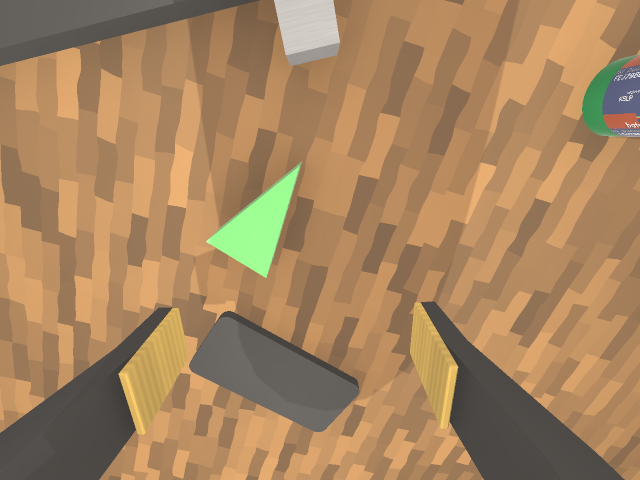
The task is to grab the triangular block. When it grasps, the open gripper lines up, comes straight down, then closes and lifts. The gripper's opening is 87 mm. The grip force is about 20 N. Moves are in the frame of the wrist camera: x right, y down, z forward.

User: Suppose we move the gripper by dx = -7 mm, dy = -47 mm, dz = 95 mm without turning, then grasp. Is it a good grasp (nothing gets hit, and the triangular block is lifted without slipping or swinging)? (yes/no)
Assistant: no

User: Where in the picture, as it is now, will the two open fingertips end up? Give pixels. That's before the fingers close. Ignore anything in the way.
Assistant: (235, 223) and (360, 220)
